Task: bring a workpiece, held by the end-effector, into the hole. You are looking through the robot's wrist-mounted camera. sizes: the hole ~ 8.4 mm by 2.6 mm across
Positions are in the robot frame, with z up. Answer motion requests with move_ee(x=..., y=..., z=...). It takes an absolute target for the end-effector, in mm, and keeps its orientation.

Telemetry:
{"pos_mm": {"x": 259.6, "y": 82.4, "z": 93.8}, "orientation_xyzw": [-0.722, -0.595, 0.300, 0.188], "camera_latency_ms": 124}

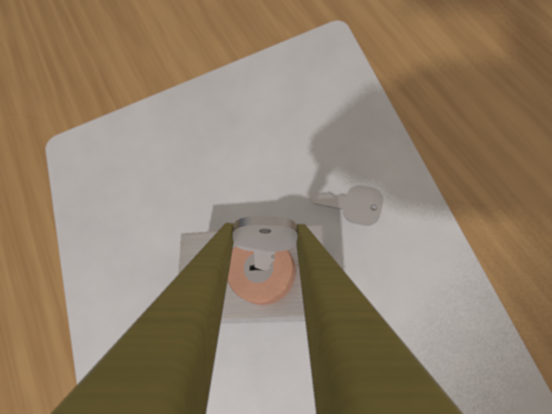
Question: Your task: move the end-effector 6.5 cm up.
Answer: move_ee(x=259.6, y=82.4, z=158.8)

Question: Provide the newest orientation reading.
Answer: [-0.722, -0.595, 0.300, 0.188]
